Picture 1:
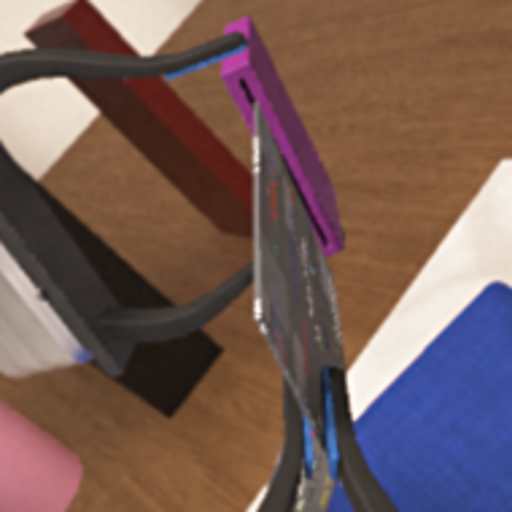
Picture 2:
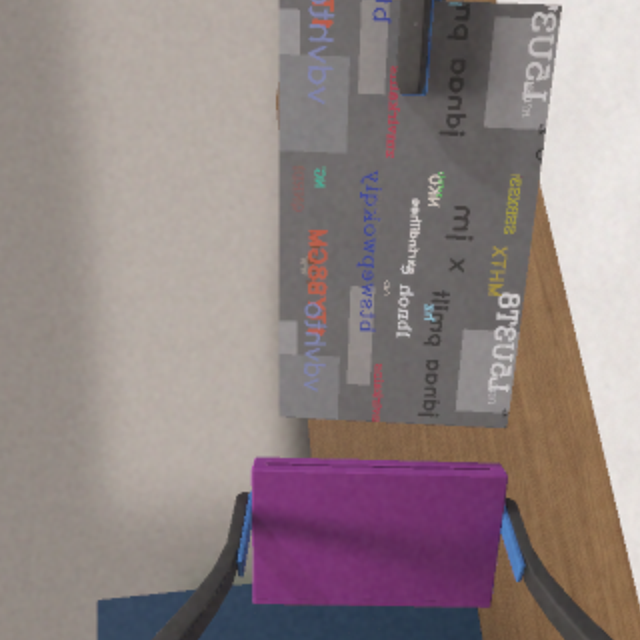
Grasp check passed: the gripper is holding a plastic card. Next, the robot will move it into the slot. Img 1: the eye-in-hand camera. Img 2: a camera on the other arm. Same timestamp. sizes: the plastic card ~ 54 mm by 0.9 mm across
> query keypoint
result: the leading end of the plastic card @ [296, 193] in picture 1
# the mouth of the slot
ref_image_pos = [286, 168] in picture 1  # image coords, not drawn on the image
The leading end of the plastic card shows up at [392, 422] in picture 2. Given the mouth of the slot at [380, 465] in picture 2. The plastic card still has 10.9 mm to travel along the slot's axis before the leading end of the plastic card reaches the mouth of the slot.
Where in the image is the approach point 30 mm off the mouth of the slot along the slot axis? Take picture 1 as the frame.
[291, 226]
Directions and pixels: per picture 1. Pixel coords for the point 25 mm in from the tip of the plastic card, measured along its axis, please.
[300, 245]
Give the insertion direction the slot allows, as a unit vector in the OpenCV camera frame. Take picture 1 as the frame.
[-0.04, -0.55, 0.83]
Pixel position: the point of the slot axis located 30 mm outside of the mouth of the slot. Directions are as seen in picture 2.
[387, 344]
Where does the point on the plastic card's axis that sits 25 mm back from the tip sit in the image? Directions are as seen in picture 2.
[399, 317]
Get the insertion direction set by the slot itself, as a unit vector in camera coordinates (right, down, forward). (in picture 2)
[-0.04, 0.94, 0.34]
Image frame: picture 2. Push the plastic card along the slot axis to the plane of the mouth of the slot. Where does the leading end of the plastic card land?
[389, 464]
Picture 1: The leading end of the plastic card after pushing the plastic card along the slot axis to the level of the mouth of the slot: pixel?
[294, 174]
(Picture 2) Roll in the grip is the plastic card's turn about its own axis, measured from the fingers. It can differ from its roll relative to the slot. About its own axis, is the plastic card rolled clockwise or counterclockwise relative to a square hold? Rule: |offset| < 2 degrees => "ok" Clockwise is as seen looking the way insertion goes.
counterclockwise
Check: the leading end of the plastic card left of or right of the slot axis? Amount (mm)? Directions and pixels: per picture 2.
2 mm right
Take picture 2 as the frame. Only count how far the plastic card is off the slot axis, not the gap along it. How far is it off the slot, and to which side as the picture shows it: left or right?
2 mm to the right
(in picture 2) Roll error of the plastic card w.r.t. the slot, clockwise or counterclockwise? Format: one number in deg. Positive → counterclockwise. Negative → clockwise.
-4
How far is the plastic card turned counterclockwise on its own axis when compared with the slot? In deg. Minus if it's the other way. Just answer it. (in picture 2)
-4
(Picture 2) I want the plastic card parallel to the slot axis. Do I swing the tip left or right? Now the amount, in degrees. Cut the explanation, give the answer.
0 degrees
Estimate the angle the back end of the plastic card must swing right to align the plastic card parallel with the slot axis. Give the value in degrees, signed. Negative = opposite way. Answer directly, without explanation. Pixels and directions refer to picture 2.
0
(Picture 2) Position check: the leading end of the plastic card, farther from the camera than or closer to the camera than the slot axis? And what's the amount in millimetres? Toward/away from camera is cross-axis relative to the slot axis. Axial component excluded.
1 mm farther
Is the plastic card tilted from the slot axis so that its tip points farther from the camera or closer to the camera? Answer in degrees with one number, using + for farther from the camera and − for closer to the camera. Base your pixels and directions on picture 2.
0
